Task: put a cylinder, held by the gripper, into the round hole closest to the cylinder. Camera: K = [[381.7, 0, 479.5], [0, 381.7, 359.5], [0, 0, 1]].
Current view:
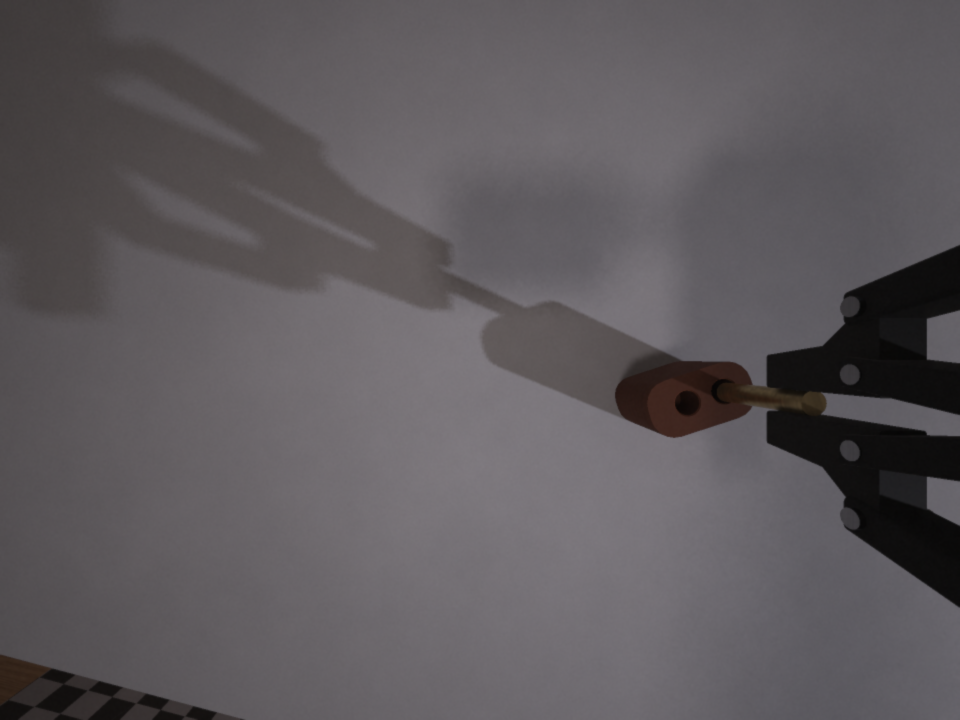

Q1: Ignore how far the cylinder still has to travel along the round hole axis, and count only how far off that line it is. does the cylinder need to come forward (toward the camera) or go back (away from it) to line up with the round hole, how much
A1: forward, 1 mm
